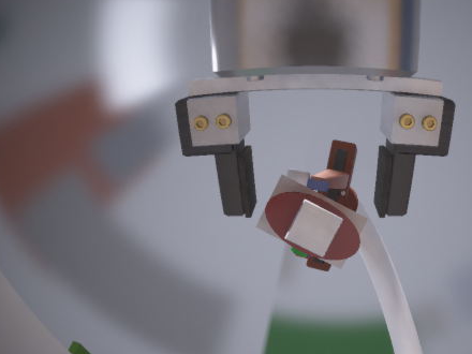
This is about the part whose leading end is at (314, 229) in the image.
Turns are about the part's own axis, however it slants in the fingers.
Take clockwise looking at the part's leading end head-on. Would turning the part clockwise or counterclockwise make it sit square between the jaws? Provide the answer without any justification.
counterclockwise
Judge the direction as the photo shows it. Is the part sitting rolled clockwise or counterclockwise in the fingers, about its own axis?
clockwise
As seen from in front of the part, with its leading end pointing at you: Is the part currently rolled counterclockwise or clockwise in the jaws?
clockwise
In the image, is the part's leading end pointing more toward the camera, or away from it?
toward
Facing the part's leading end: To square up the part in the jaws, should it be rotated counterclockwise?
yes
